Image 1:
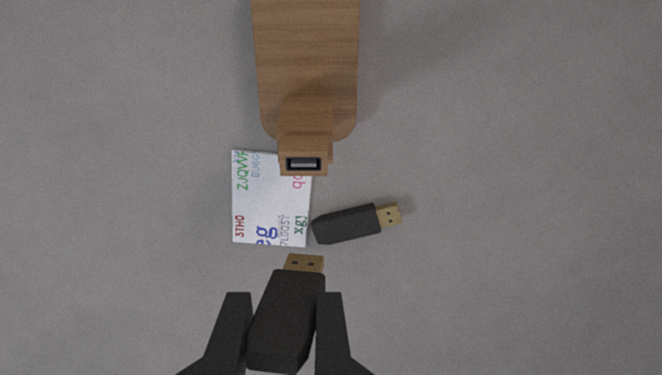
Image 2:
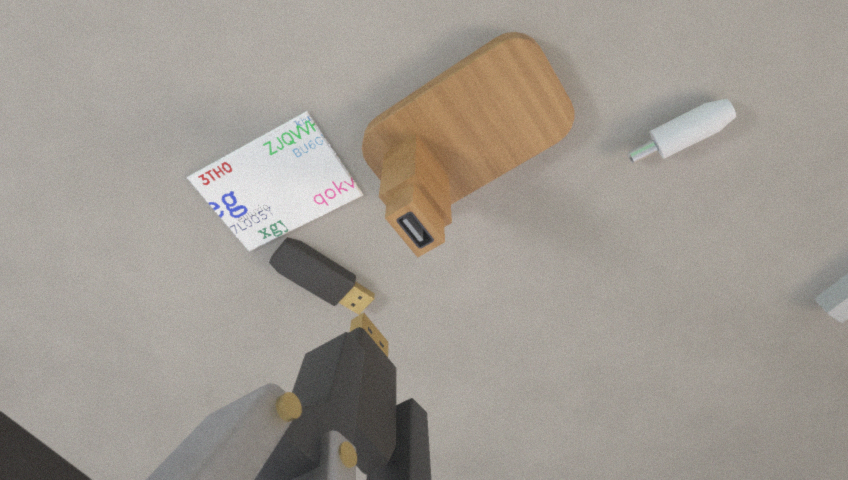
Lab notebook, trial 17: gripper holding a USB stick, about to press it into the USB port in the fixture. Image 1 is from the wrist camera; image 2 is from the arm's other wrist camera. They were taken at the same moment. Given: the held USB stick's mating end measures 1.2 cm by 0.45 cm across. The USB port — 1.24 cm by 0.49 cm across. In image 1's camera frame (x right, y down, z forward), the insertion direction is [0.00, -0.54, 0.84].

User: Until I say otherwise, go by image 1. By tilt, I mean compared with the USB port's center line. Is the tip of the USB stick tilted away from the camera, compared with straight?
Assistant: Yes
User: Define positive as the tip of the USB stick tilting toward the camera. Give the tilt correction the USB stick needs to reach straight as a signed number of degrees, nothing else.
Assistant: 7
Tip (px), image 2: [370, 331]
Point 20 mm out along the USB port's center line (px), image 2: [414, 266]
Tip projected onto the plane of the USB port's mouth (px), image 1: [310, 199]
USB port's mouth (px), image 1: [303, 164]
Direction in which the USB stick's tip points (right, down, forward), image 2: [-0.04, -0.37, 0.93]
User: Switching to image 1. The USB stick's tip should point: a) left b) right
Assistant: a
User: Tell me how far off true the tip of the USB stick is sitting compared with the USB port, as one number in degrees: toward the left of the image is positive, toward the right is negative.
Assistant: -9°
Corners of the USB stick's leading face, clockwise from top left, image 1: [288, 252], [324, 255], [323, 266], [289, 263]
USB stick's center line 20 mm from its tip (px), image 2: [366, 372]
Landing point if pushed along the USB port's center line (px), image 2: [378, 258]
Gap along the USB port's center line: 35.8 mm
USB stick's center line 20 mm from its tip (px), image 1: [294, 296]
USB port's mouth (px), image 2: [415, 230]
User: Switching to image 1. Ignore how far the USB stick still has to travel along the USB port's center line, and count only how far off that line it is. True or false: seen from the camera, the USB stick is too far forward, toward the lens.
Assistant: False
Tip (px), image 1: [306, 259]
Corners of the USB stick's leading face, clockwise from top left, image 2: [350, 319], [363, 311], [389, 342], [376, 350]
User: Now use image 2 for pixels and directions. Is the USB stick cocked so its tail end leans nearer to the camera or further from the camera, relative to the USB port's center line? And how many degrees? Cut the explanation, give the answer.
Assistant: Nearer, 11°
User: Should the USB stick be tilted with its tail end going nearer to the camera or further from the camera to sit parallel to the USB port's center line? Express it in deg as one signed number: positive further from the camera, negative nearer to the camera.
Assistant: 11
